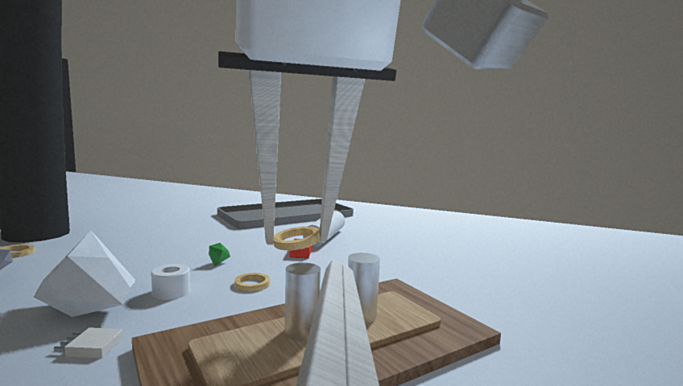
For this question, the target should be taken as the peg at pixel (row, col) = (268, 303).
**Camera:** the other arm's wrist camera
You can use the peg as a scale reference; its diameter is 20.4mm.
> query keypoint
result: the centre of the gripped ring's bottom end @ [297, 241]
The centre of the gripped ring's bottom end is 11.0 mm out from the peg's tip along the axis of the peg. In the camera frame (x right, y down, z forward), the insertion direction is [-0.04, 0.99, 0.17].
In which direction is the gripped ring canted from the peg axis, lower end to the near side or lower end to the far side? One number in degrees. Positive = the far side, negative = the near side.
3
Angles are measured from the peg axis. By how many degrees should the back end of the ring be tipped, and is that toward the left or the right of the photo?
9°, toward the right.
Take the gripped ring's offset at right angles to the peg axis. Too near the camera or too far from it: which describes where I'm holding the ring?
Too far from it.
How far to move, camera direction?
17 mm toward the camera.
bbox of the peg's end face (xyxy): [285, 262, 320, 275]
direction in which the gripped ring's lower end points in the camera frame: [0.12, 0.97, 0.23]
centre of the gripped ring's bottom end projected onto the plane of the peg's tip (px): [296, 258]
